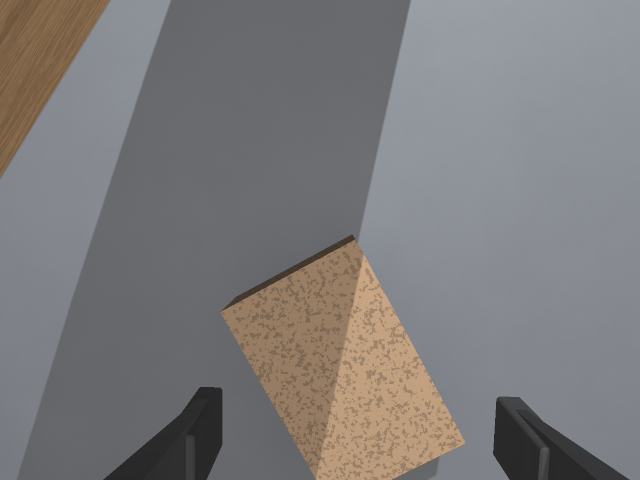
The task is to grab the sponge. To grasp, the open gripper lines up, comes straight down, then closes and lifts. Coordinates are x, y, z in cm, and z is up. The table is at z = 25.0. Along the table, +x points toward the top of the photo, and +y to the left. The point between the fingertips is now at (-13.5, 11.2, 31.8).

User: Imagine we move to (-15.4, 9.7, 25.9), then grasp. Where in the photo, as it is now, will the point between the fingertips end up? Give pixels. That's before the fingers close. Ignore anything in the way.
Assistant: (382, 394)

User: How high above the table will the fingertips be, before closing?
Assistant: 0.9 cm

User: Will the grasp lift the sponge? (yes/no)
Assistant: no
